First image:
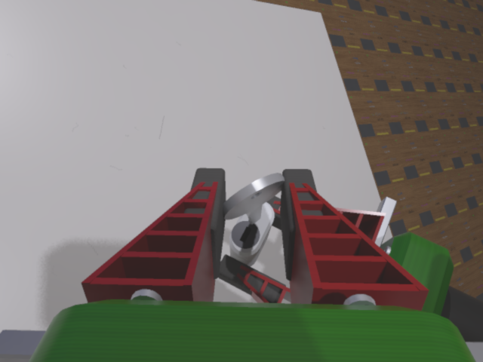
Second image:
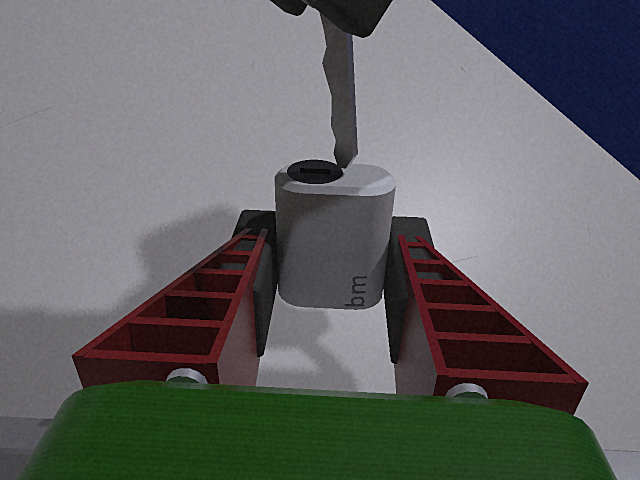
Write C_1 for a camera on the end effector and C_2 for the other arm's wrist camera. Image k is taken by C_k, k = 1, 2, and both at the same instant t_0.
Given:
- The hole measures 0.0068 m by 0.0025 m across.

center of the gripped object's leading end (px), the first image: [253, 221]
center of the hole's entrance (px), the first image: [245, 234]
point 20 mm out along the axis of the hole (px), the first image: [246, 221]
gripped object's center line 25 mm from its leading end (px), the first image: [253, 208]
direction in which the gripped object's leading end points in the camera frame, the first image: [0.03, 0.29, 0.96]
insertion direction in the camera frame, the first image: [-0.01, 0.39, 0.92]
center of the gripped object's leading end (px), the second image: [344, 166]
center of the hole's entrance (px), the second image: [314, 171]
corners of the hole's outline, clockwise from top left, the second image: [299, 168], [330, 169], [330, 174], [298, 173]
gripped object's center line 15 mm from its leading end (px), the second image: [339, 96]
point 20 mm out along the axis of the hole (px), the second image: [316, 77]
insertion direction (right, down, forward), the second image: [-0.02, 0.83, 0.56]
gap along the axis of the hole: 1.7 mm
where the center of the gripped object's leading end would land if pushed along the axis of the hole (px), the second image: [343, 173]
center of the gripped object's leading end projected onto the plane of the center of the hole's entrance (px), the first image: [253, 222]

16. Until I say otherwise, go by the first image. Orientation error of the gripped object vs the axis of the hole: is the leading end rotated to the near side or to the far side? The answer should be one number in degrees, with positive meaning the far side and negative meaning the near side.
6

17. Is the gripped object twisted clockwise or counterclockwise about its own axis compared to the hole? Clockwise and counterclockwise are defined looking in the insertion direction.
clockwise

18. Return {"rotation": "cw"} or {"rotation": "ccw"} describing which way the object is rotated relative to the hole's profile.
{"rotation": "cw"}

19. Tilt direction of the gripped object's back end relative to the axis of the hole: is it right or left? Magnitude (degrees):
2° left

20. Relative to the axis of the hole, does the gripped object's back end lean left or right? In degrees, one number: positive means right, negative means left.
-2

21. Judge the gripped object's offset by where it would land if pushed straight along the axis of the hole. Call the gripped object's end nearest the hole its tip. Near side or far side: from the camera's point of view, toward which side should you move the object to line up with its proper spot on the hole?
Near side

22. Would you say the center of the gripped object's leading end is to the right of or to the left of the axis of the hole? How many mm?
2.5 mm right

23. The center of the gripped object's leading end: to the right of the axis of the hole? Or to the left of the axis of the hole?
right

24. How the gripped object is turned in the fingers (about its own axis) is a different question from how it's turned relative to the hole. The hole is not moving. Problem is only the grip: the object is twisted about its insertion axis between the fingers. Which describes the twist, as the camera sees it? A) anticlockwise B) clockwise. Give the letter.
A
